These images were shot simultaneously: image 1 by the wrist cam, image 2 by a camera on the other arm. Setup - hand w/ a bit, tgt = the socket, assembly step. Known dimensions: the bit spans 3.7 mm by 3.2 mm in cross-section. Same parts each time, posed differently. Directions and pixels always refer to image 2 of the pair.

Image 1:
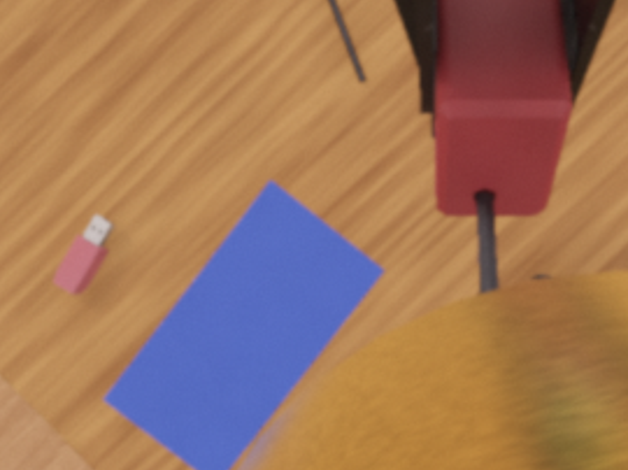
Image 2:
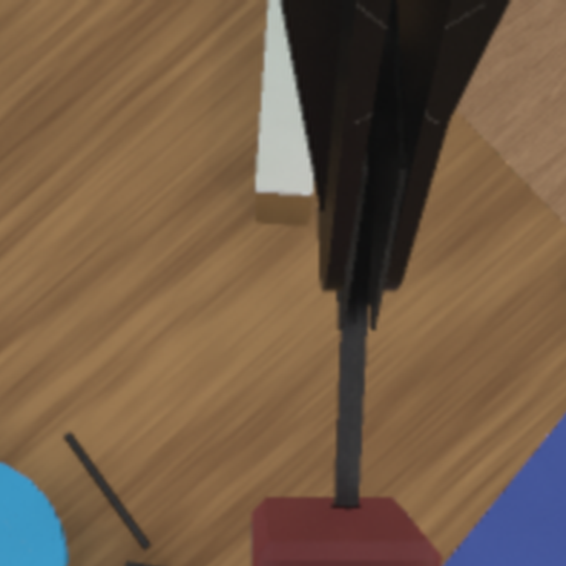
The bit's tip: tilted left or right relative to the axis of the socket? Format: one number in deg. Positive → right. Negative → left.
0
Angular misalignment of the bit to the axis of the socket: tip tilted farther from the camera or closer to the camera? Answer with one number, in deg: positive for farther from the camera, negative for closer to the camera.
0
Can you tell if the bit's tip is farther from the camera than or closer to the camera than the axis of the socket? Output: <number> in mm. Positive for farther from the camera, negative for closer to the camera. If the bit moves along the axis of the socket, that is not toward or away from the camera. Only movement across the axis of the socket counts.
0.0

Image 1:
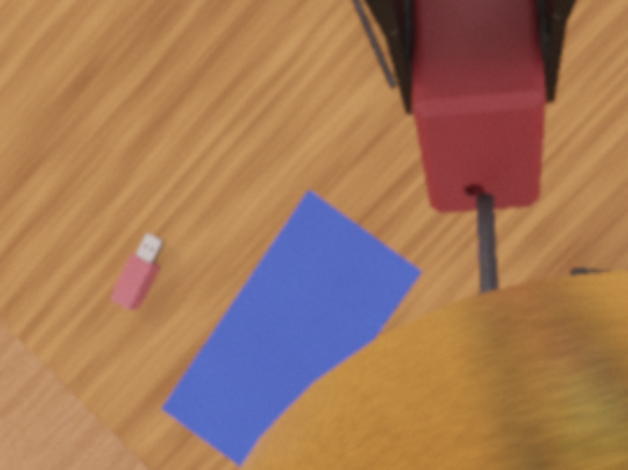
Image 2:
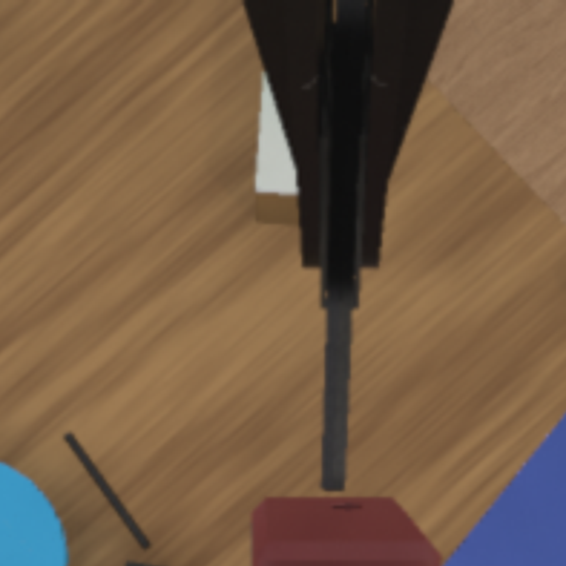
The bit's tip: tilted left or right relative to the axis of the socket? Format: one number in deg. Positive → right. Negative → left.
0
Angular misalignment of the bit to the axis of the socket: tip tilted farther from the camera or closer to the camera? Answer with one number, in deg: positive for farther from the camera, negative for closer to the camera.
0
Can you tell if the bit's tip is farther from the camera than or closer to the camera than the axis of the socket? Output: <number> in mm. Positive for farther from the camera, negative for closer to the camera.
-1.4
